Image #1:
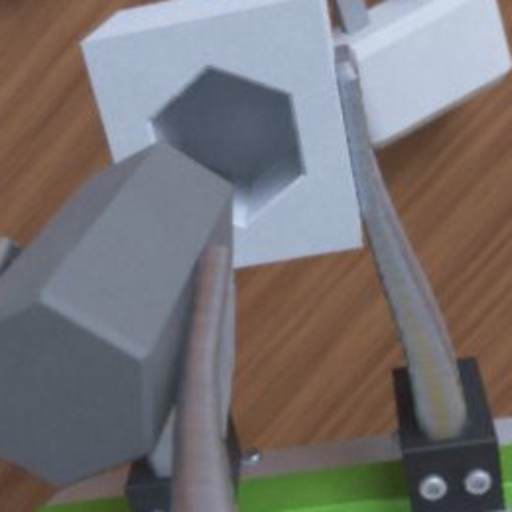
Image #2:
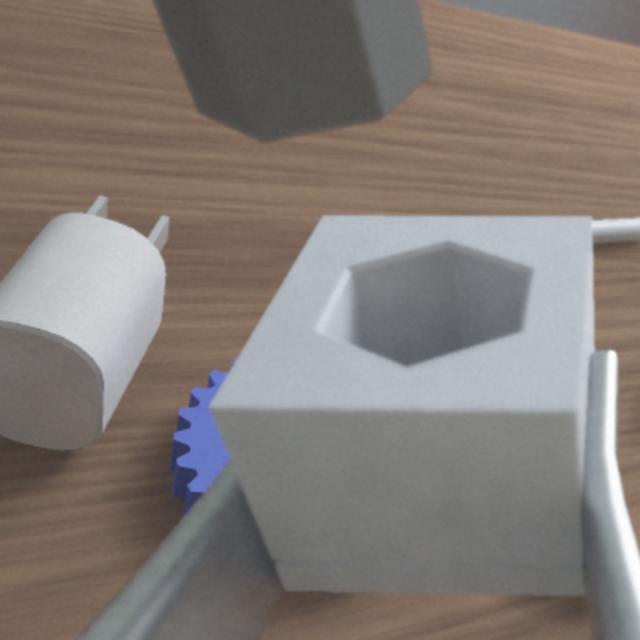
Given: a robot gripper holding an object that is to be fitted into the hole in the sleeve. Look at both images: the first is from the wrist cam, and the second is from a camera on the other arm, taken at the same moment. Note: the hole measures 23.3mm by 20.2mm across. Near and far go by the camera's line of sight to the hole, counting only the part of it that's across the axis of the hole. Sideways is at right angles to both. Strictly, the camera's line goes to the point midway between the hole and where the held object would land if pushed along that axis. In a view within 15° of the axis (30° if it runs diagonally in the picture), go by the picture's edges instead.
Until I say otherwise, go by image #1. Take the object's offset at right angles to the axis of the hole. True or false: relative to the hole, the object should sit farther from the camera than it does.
False

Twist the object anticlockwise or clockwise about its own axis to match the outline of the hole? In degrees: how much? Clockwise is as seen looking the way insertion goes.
Anticlockwise, 13°

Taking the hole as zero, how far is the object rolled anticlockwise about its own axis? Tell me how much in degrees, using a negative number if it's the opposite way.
-13

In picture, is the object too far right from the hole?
No

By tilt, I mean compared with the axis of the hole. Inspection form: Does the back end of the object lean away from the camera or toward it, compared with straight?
The back end leans 2° away from the camera.

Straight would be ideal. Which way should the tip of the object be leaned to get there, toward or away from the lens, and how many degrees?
Away from the lens, 2°

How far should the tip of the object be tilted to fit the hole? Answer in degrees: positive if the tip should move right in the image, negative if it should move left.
-4°

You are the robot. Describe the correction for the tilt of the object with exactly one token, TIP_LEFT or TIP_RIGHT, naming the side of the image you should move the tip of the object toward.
TIP_LEFT
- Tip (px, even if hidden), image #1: (164, 217)
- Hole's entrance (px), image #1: (227, 149)
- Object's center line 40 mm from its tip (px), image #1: (62, 379)
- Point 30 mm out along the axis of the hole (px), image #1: (202, 223)
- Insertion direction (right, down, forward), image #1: [0.06, -0.46, 0.88]
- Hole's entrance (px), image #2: (429, 297)
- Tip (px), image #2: (320, 99)
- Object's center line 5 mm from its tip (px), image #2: (302, 40)
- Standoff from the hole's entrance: 22 mm
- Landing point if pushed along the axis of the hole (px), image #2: (367, 303)
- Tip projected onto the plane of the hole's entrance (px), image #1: (187, 165)
